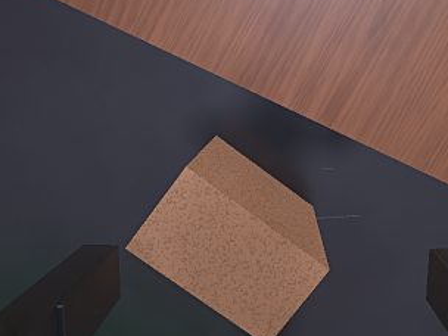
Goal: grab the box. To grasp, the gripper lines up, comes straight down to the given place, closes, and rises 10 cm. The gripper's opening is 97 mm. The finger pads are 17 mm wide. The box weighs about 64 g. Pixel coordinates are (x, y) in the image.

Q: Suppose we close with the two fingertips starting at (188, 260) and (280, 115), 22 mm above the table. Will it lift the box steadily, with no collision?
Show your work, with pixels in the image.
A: Way in: clear.
The fingers overlap it by 60 mm from their tips.
Width at the pads: 43 mm
Once gripped, the pads press on it about 5° from head-on.
Weight: about 64 g
Center of mass: (237, 223), 10 mm horizontally from the middle of where it's gripped
The pads can hold that.
Answer: Yes
